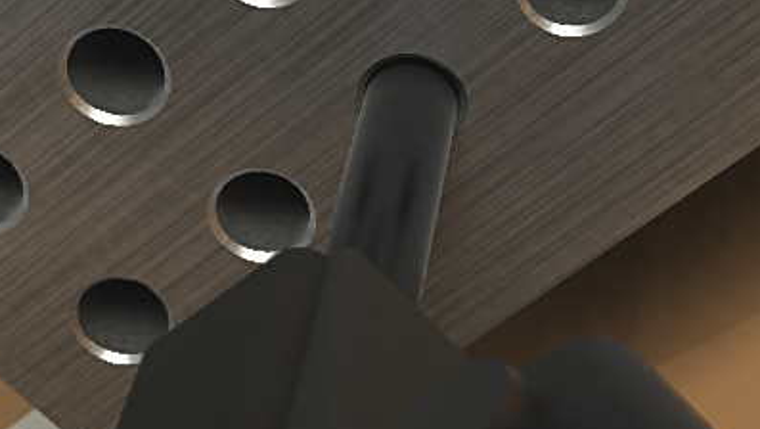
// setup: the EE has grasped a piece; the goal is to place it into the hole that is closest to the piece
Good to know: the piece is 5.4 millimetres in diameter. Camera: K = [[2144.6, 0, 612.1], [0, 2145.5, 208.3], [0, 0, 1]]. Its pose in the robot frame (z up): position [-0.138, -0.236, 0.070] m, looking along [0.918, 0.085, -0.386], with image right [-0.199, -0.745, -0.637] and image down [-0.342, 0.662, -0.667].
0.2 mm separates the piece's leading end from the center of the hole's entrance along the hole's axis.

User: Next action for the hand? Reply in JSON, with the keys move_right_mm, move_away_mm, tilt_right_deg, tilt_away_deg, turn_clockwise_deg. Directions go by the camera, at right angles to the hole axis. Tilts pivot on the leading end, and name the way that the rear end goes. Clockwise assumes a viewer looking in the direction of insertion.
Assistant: {"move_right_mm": 0.0, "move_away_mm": 0.0, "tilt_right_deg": 0, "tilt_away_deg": -1, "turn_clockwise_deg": 0}
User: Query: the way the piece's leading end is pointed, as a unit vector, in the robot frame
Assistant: [0.95, -0.31, 0.01]
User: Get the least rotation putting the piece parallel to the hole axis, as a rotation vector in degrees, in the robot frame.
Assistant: [0, 0, 1]
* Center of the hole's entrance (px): (411, 103)
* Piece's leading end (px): (410, 105)
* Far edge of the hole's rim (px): (402, 145)
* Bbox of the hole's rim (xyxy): [362, 60, 460, 146]
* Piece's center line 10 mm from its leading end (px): (389, 195)
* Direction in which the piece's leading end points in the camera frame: [0.03, -0.53, 0.85]
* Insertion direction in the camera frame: [0.02, -0.52, 0.85]
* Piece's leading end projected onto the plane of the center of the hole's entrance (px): (410, 104)
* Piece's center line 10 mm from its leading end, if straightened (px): (391, 193)
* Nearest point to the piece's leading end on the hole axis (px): (411, 105)
